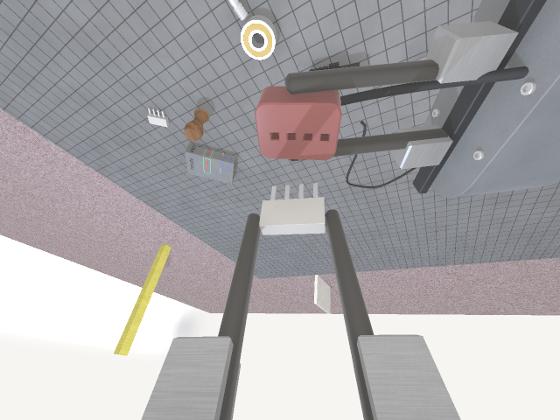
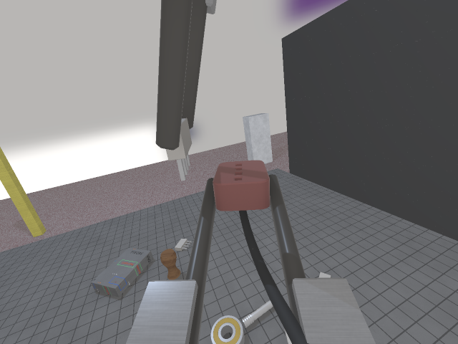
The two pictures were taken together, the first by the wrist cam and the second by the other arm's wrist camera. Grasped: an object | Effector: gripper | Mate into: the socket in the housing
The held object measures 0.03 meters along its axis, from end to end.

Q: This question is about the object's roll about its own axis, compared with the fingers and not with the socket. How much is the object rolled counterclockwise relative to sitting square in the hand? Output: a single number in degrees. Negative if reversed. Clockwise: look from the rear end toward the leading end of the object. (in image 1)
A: +5

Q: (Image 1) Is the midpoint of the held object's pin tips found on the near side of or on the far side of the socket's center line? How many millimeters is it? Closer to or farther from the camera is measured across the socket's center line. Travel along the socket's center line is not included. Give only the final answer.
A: Far side, 32 mm

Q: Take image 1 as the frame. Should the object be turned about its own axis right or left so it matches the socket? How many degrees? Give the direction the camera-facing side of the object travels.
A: Right, 8 deg

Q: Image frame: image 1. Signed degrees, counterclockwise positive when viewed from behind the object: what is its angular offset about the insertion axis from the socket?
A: +8

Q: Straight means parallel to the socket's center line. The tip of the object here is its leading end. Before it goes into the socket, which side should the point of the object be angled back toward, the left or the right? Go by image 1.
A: It should be angled back toward the right.

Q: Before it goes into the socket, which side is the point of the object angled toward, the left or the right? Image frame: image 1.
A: It's angled toward the left.
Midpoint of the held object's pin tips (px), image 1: [294, 185]
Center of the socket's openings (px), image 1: [299, 137]
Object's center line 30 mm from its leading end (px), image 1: [292, 229]
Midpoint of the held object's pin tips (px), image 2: [186, 171]
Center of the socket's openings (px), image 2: [238, 171]
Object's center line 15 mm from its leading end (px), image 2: [181, 148]
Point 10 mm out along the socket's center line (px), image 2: [237, 154]
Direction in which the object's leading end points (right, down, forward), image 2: [0.12, 0.92, 0.37]
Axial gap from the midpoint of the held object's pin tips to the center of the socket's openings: 1 mm
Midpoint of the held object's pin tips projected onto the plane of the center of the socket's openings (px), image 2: [186, 173]
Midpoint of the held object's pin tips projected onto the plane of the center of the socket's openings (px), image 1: [294, 185]
